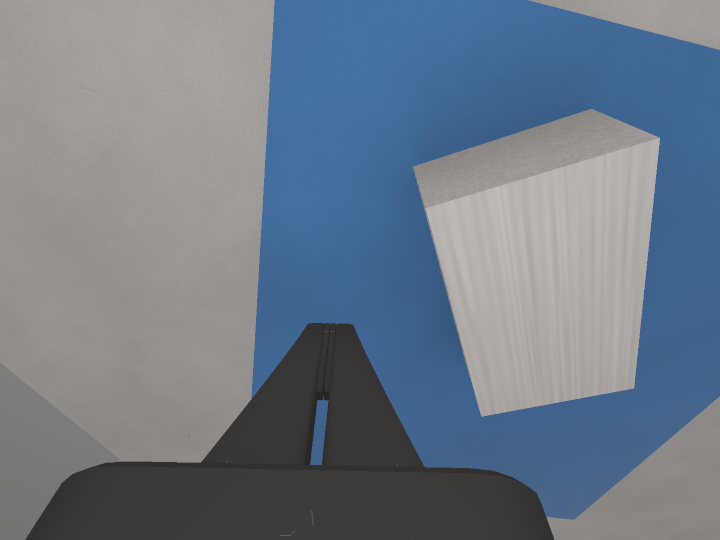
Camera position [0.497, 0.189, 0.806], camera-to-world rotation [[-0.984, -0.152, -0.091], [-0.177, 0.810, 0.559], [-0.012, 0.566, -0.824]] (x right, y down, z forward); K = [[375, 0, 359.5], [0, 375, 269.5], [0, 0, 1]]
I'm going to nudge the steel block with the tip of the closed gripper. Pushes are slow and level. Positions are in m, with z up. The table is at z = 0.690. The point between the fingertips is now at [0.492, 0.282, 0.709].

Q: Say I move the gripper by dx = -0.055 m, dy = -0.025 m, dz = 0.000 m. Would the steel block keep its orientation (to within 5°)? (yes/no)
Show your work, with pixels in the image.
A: The push goes from [330, 327] to [504, 296].
In the image, it goes mostly right.
The center of mass is at [529, 283]. Projected to the push's height, it's at [532, 289].
The push's line passes through the center of mass.
Pushing right, through the center of mass, slides it with almost no turn.
Answer: yes
